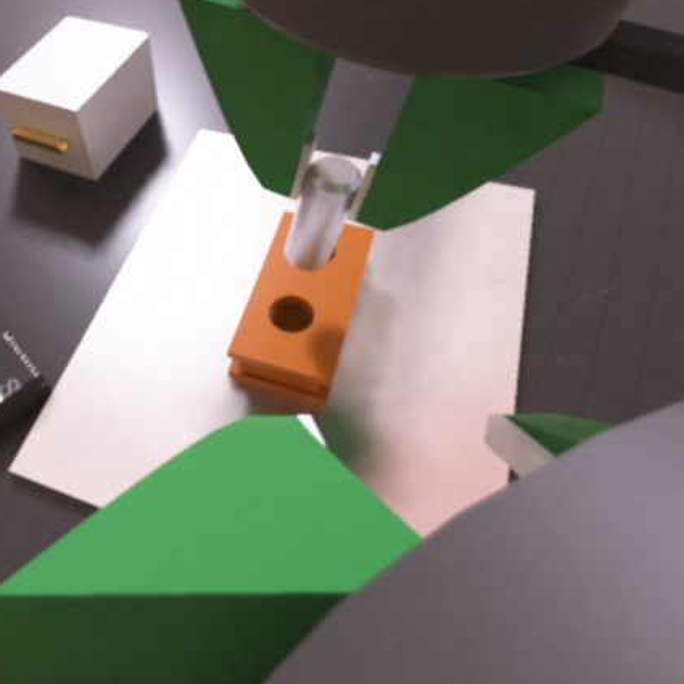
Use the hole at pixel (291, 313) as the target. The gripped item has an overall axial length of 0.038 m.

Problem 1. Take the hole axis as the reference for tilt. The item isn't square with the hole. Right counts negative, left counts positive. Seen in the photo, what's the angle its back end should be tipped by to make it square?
7.7°
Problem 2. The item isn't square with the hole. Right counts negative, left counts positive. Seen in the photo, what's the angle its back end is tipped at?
-7.7°
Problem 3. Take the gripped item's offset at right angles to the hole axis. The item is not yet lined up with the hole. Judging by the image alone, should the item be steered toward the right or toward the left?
Toward the left
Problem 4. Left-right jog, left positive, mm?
2.1 mm
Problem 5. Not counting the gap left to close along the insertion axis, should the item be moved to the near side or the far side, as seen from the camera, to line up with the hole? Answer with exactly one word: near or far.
near
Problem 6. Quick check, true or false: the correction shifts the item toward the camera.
True
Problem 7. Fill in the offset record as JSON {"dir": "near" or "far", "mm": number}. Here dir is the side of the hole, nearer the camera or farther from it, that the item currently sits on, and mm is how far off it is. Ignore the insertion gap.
{"dir": "far", "mm": 12.3}
